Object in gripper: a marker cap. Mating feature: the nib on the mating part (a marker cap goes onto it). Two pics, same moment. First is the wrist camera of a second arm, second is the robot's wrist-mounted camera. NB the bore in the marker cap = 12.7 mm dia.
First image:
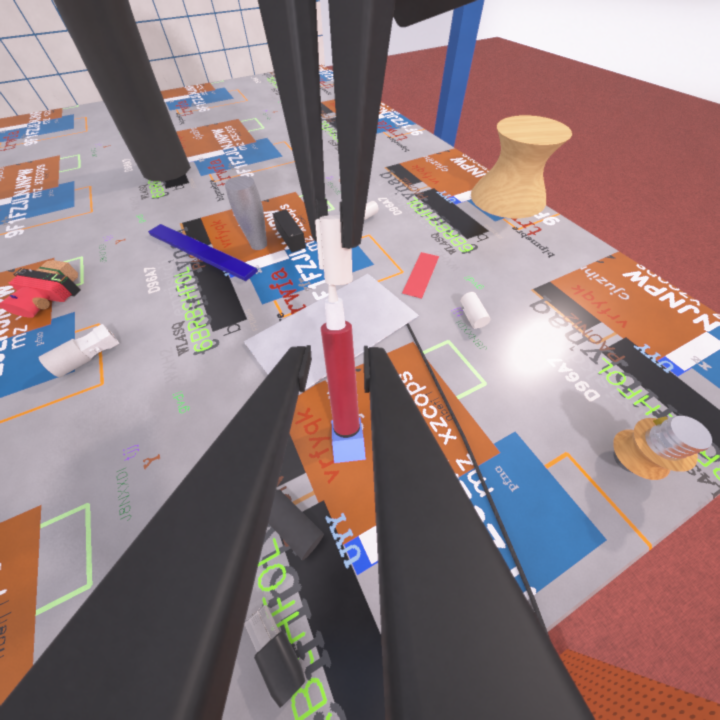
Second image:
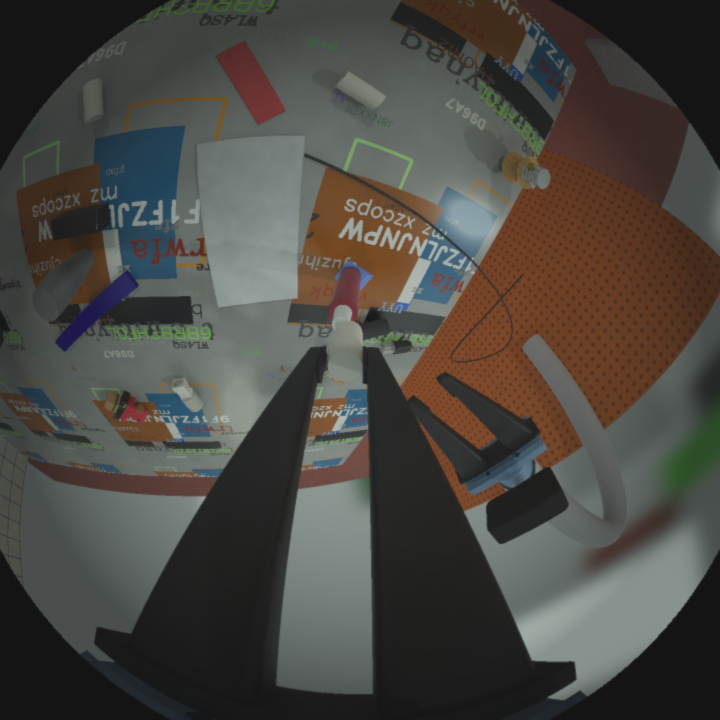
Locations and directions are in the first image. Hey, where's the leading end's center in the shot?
[338, 281]
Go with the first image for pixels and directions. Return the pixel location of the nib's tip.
[331, 282]
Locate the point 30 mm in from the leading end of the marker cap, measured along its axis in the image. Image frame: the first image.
[335, 220]
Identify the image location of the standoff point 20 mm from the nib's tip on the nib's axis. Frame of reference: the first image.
[327, 244]
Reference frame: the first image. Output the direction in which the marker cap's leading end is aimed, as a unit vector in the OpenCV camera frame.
[0.02, 0.85, 0.53]
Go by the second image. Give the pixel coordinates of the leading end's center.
[348, 332]
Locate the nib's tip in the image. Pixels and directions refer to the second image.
[338, 333]
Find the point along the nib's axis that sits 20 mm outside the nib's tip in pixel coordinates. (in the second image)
[334, 354]
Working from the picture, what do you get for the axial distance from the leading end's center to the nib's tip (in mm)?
1.4 mm
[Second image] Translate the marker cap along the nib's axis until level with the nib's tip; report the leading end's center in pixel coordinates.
[348, 331]
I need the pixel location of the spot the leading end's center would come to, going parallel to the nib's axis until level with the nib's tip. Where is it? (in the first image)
[339, 283]
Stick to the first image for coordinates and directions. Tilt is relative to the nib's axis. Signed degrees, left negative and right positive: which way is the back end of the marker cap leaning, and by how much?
+2°
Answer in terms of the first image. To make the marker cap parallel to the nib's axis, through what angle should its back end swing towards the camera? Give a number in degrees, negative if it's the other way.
0
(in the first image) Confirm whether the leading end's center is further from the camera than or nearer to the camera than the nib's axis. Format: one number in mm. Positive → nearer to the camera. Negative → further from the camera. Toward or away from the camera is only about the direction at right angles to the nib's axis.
3.3
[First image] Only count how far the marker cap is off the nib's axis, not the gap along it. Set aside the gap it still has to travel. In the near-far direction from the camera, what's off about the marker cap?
It's too near the camera.
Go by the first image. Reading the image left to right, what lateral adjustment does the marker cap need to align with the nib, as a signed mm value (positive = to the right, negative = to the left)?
-4.0 mm
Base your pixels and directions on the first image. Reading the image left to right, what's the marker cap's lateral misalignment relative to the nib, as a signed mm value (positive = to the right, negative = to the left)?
+4.0 mm
